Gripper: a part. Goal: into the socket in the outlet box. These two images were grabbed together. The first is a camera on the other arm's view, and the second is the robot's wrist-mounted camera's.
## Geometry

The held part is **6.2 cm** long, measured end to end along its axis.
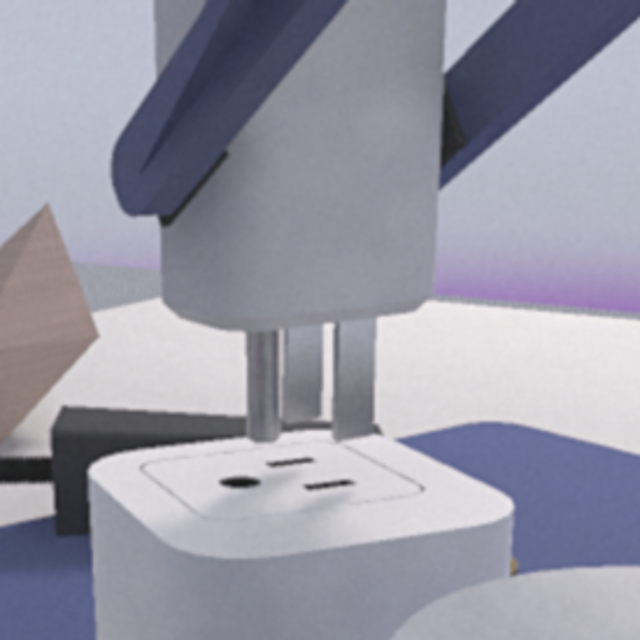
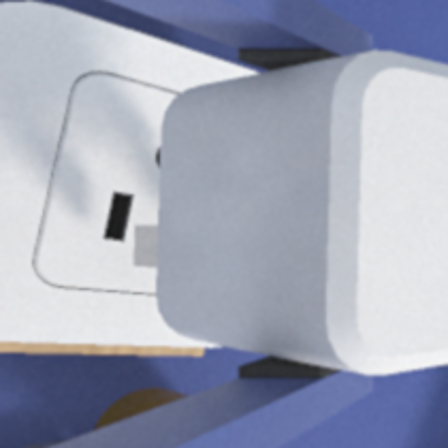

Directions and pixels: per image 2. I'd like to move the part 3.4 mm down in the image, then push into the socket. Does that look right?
No. That move goes the wrong way. Turn the part 9° clockwise, as seen from its back end. Move the part 3.4 mm up in the image. Then guide it straight in.
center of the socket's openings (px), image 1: (277, 477)
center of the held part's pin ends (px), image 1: (297, 434)
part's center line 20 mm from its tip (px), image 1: (298, 294)
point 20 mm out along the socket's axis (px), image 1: (277, 339)
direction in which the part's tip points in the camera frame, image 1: [0.01, 0.94, 0.34]
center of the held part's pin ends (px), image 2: (185, 213)
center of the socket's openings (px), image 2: (169, 192)
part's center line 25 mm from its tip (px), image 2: (266, 213)
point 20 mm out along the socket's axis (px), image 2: (230, 190)
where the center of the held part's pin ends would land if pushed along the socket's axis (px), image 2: (168, 213)
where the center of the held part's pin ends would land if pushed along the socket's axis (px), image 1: (297, 473)
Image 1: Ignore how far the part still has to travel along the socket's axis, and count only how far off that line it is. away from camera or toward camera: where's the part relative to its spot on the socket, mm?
away from camera, 1.8 mm
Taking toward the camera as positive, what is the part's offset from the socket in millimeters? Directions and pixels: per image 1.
-1.8 mm
